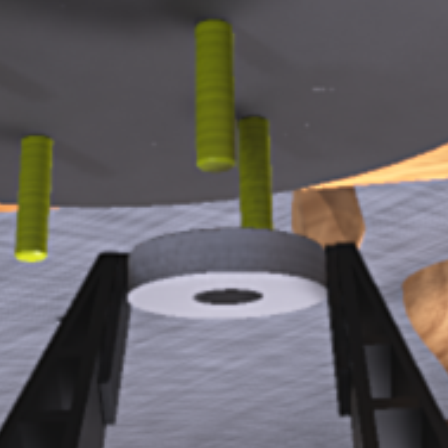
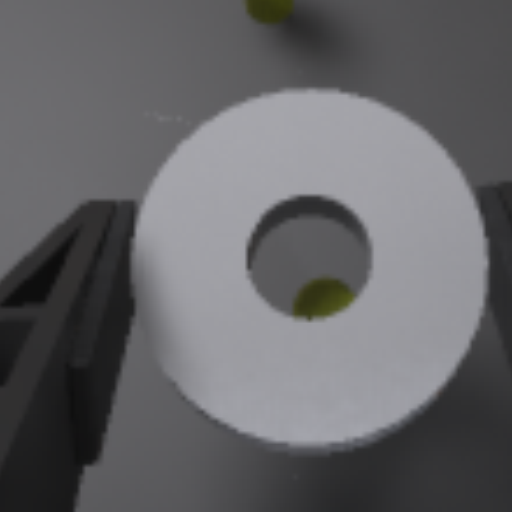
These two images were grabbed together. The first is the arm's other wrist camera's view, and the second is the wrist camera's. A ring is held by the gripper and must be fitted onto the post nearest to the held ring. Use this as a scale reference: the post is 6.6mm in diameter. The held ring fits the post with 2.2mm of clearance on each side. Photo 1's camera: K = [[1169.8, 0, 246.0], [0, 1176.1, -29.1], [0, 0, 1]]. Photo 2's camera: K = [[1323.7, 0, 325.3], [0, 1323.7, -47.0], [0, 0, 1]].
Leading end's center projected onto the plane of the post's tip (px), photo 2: [311, 309]
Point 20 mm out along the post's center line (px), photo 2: [325, 258]

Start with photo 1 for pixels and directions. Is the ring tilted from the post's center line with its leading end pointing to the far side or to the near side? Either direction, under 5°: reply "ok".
ok

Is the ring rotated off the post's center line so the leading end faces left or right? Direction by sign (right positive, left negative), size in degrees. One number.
0
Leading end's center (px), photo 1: [227, 254]
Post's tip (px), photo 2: [325, 308]
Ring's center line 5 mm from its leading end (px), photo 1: [227, 286]
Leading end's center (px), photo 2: [310, 274]
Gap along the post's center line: 14.5 mm
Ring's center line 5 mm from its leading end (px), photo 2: [309, 260]
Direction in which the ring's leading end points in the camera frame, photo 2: [0.00, 0.46, 0.89]

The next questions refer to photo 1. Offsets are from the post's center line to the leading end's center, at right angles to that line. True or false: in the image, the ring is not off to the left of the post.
True
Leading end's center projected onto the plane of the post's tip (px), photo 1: [225, 166]
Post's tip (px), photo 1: [216, 167]
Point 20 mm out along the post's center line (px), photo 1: [218, 289]

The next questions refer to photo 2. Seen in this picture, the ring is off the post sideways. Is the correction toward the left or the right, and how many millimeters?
Toward the right, 1.4 mm

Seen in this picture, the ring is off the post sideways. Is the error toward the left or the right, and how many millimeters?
Toward the left, 1.4 mm
